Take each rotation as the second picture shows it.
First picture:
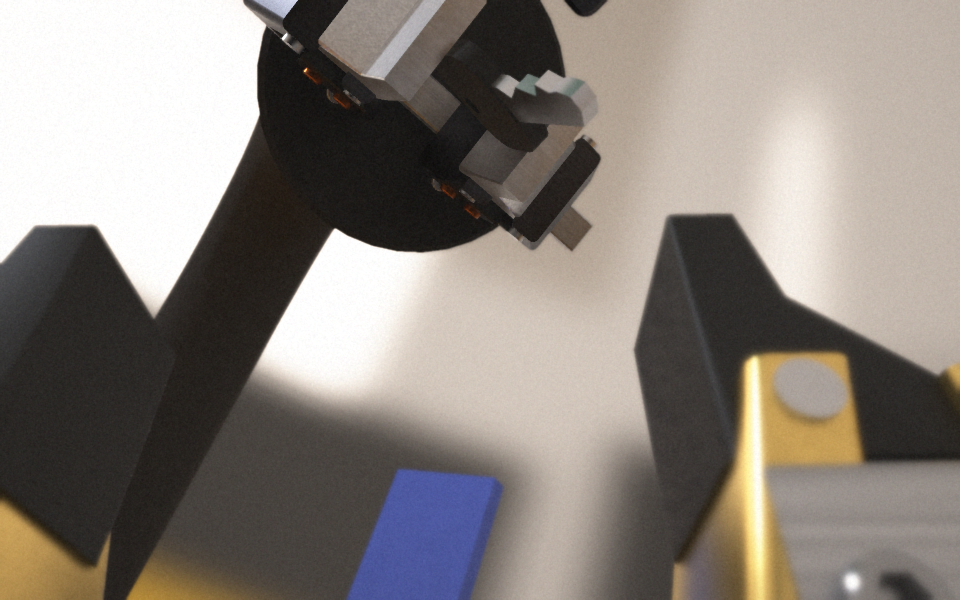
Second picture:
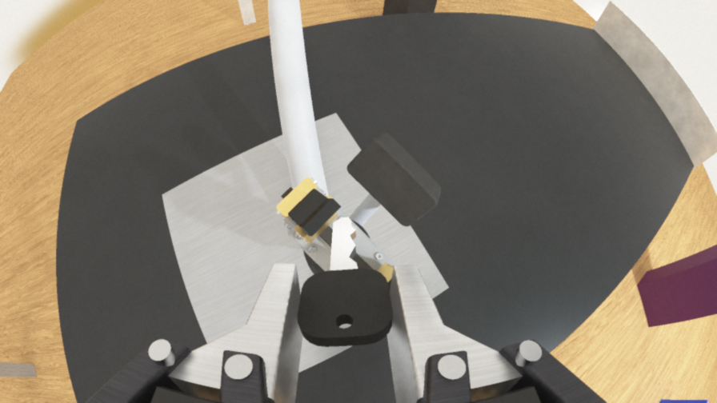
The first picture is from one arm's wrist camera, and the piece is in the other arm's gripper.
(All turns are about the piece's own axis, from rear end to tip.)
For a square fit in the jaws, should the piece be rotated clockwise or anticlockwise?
Clockwise
